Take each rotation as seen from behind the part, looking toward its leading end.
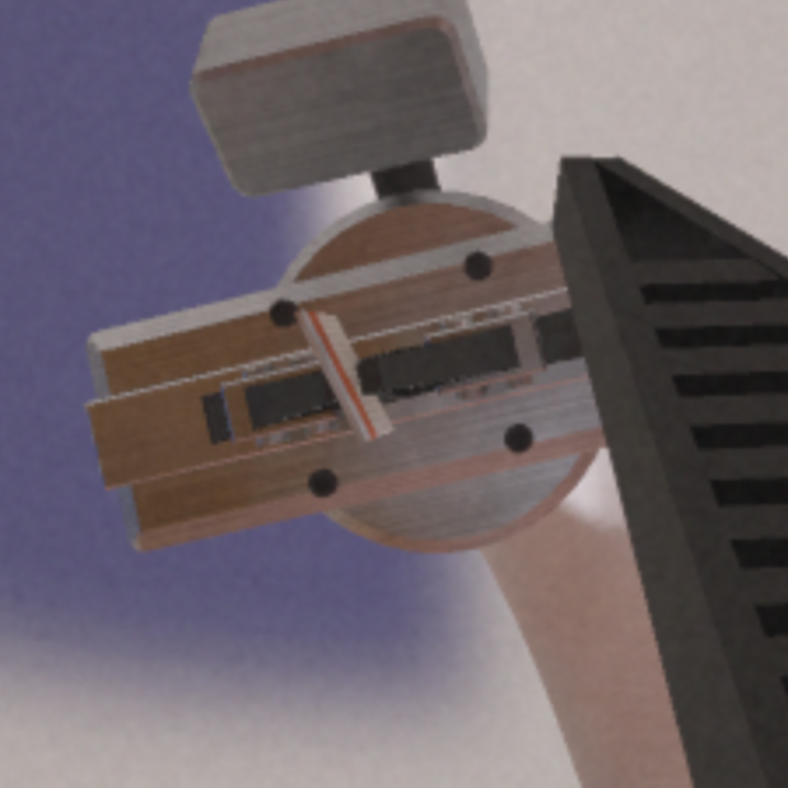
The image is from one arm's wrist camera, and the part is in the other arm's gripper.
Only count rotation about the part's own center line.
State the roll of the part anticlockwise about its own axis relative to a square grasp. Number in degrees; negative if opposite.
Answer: -14
